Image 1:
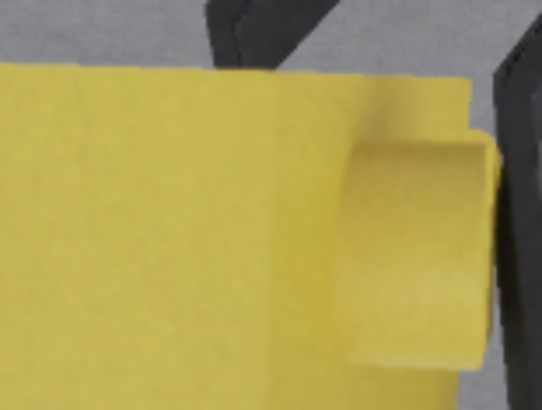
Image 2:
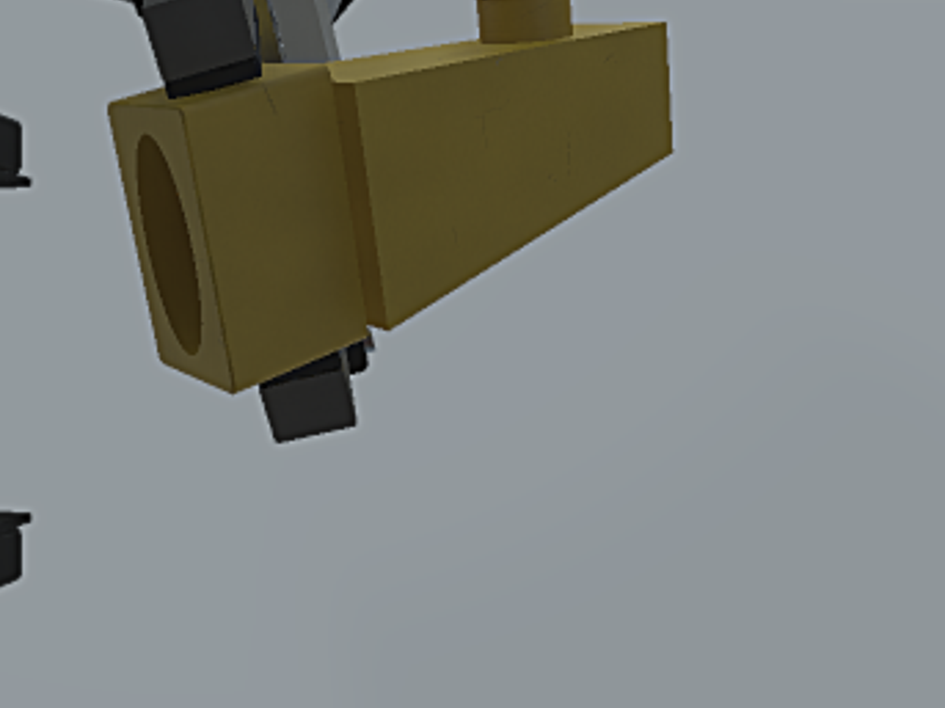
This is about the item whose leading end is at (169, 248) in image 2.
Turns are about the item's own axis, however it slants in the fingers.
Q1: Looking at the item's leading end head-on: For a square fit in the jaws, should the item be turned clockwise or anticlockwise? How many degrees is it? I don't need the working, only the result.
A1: 2° clockwise
